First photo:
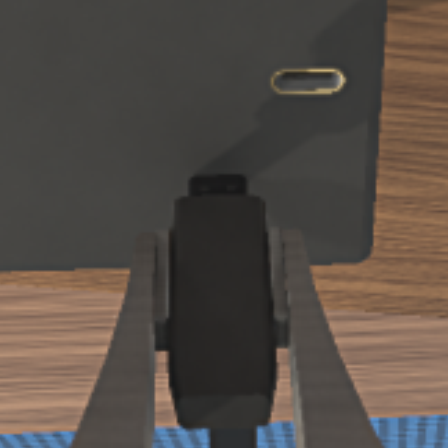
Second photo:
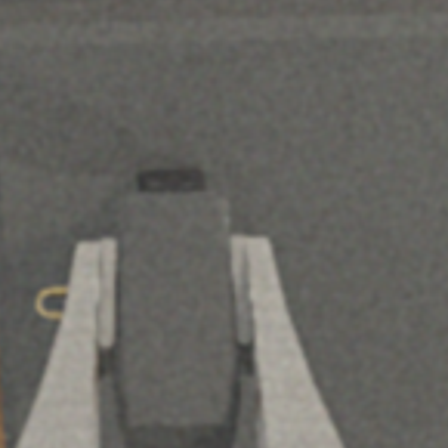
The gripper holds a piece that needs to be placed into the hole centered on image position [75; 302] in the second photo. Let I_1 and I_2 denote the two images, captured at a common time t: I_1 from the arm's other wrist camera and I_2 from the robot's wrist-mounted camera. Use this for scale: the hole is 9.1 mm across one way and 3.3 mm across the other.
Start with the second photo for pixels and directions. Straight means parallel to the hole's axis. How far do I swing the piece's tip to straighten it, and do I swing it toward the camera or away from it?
7°, away from the camera
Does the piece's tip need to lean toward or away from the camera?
It needs to lean away from the camera.
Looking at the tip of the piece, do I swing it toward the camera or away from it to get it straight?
Away
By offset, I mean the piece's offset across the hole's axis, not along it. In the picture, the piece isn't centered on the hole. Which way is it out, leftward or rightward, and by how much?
Rightward, 11 mm
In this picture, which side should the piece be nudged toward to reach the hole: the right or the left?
It should be nudged toward the left.
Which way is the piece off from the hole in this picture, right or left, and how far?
Right, 11 mm
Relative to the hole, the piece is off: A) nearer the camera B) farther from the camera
A
